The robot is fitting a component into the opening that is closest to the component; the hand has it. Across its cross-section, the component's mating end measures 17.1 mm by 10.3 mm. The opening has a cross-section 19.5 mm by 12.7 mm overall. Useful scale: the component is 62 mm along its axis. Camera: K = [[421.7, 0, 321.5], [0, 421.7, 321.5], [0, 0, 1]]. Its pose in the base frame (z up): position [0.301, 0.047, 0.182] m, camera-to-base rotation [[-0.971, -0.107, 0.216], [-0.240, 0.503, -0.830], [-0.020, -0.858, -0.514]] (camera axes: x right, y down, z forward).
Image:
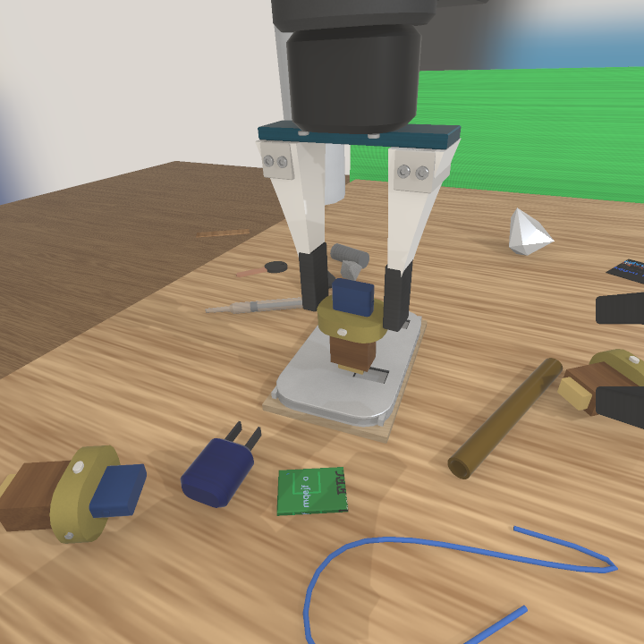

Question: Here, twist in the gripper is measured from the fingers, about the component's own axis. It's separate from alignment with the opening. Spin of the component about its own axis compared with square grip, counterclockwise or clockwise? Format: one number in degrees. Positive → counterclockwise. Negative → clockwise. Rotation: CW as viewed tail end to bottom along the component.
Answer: 3
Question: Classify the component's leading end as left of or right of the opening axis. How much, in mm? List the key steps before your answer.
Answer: Bottom at (353, 366), opening at (371, 373)
Gap along the axis ≈ 2.6 mm
Pushed straight in, it lands at (353, 369)
Its miss has a component of 18.1 px left
Scale that way ≈ 1.54 px/mm
Offset = 18.1 / 1.54 = 11.8 mm
Final answer: left, 11.8 mm
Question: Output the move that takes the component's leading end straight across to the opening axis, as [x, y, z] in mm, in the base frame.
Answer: [-12.0, 1.4, 0.0]
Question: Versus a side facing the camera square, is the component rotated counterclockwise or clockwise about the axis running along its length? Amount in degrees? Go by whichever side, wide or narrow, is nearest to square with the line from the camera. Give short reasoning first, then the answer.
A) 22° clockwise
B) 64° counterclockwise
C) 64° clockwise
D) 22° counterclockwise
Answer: Across its bottom, its midline runs from (341, 363) to (365, 369)
Square to the camera, that would run from (340, 366) to (365, 366)
So it's rolled about 22° clockwise
Final answer: A
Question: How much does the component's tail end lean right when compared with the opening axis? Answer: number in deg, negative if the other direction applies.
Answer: -1
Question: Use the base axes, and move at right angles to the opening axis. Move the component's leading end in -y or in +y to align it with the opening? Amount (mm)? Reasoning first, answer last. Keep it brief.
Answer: Move right ≈ 11.7 mm, along [-0.99, -0.14, 0.00]
Move away from the camera ≈ -3.1 mm, along [0.14, -0.99, 0.00]
y: 11.7 × -0.14 + -3.1 × -0.99 = 1.4 mm
Final answer: +y, 1.4 mm
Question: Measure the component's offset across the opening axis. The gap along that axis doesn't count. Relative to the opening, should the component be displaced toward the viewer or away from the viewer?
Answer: Toward the viewer
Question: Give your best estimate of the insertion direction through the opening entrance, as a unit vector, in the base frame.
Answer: [0.00, 0.00, -1.00]
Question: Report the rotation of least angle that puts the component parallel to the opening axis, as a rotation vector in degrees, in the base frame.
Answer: [5, 0, 0]
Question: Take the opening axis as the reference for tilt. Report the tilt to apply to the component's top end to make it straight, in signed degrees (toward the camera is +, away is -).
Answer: -5°
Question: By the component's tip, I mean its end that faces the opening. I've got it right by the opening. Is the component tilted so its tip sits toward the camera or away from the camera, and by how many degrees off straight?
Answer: Tip away from the camera, 5°
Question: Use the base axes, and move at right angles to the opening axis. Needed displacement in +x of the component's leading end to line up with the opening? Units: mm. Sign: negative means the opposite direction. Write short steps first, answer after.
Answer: Move right ≈ 11.7 mm, along [-0.99, -0.14, 0.00]
Move away from the camera ≈ -3.1 mm, along [0.14, -0.99, 0.00]
x: 11.7 × -0.99 + -3.1 × 0.14 = -12.0 mm
Final answer: -12.0
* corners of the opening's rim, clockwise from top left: (359, 365), (388, 371), (383, 382), (353, 376)
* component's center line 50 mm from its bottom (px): (353, 302)
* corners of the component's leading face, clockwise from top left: (344, 359), (367, 365), (362, 374), (338, 368)
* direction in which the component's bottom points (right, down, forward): [0.05, 0.81, 0.58]
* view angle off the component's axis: 48°
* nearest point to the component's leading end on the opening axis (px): (371, 370)
